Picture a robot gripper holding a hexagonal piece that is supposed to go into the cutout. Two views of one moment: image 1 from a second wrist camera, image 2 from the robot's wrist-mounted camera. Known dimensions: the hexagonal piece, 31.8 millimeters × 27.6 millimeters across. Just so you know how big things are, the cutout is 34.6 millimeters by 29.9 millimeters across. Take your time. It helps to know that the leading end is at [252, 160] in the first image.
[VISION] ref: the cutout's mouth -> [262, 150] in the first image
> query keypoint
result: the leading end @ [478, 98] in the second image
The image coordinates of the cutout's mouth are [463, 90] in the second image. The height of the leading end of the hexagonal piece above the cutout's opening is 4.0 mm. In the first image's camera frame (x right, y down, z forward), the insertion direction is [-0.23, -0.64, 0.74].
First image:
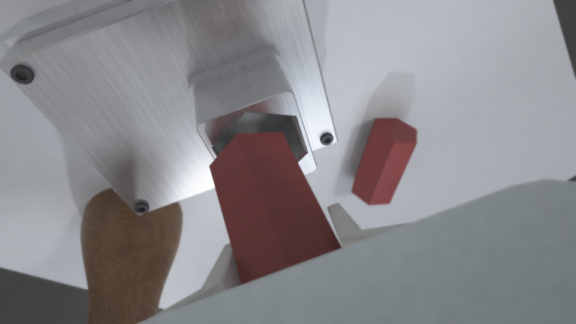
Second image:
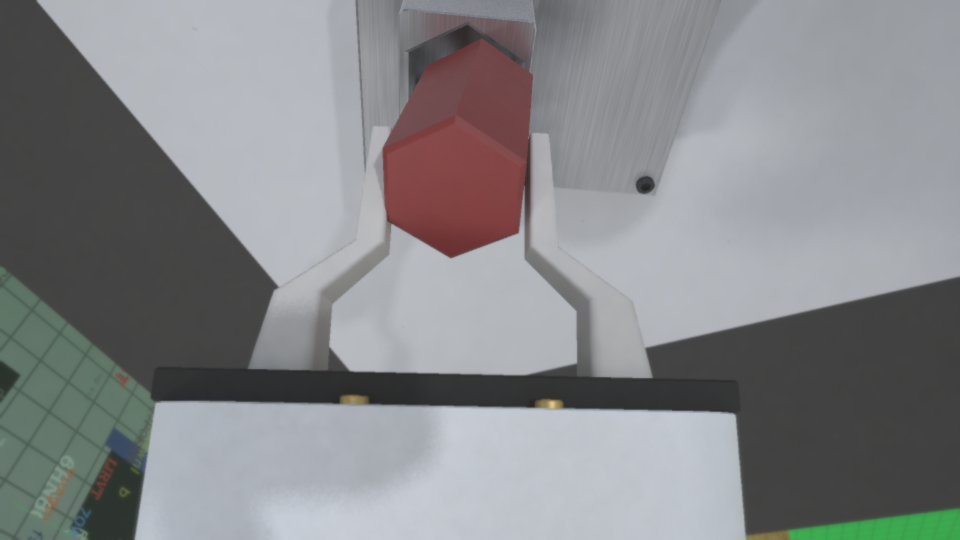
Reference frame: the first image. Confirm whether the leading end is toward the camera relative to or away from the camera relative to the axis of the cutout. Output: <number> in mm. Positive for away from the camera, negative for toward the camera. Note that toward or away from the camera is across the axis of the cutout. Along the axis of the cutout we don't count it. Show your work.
The first image: leading end at [252, 160], cutout at [262, 150]
The second image: leading end at [478, 98], cutout at [463, 90]
Let g be the gap along the axis, d the offset away from the first image's camera, and s the offset to the right in the first image
s ≈ -4.3 mm
In the first image it looks 2.8 mm out along the axis: 0.63 g + 0.77 d + 0.02 s = 2.8
In the second image it looks 1.8 mm out along the axis: 0.43 g - 0.89 d - 0.11 s = 1.8
Solving: g = 4.0 mm, d = 0.5 mm
=> 0.5
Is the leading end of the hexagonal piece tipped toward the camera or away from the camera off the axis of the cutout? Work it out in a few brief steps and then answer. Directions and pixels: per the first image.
Leading end at [252, 160]
30 mm back along its center line: [278, 226]
If it were straight, that would be at [267, 223]
The difference has a component of 6.2 px away from the camera
At about 2.09 px/mm, that's 6.2 / 2.09 = 3.0 mm
Its tail end leans asin(3.0 / 30) = 6° that way, so its leading end points toward the camera
=> Toward
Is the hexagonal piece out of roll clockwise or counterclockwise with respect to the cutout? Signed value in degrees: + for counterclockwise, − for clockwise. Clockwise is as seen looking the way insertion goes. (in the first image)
2
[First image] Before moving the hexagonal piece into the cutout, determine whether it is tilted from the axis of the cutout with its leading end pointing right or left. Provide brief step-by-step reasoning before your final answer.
Leading end at [252, 160]
30 mm back along its center line: [278, 226]
If it were straight, that would be at [267, 223]
The difference has a component of 10.0 px right
At about 3.31 px/mm, that's 10.0 / 3.31 = 3.0 mm
Its tail end leans asin(3.0 / 30) = 6° that way, so its leading end points left
=> Left
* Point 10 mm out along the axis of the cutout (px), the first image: [267, 167]
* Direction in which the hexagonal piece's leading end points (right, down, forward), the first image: [-0.34, -0.68, 0.65]
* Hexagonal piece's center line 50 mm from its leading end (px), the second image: [455, 184]
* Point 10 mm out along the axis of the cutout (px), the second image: [461, 107]
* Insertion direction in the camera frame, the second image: [0.01, -0.67, 0.74]
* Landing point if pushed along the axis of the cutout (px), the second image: [479, 91]
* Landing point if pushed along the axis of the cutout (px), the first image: [251, 154]
